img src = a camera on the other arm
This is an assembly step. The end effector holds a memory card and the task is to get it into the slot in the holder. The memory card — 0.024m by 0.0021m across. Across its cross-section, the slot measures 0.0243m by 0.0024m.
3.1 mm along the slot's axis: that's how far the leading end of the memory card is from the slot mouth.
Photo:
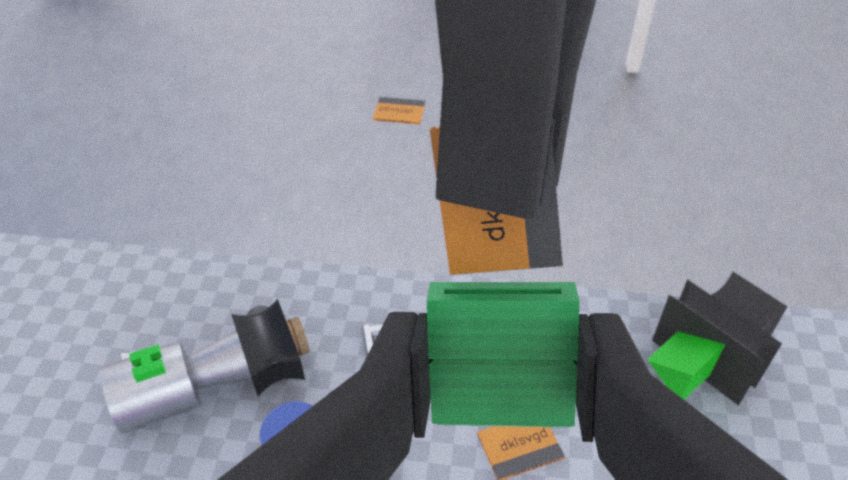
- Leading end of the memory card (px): (505, 269)
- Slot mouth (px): (502, 290)
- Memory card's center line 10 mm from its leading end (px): (500, 225)
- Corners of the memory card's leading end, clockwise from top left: (450, 271), (562, 262), (563, 266), (449, 275)
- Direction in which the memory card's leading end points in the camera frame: [0.14, 0.94, 0.32]
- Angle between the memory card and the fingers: 13°
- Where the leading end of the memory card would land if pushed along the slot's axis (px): (505, 282)
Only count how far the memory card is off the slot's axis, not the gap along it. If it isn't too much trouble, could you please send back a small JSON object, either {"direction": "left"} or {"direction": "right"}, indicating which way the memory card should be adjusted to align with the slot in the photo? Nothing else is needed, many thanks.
{"direction": "left"}
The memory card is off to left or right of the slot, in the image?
Right
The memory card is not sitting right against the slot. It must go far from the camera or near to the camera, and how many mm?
Near to the camera, by 4.2 mm.
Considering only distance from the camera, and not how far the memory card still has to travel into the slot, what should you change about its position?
Move it closer to the camera
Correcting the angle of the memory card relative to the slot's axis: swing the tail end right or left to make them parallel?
Right
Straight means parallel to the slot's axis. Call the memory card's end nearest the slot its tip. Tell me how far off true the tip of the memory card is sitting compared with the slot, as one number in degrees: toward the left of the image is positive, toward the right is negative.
-6°
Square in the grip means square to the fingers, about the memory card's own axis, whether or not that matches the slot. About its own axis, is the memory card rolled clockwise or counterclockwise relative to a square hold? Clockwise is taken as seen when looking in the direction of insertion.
Counterclockwise
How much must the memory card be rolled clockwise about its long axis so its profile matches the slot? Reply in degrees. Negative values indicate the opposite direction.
-2
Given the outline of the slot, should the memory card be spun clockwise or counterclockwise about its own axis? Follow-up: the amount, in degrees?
2° counterclockwise
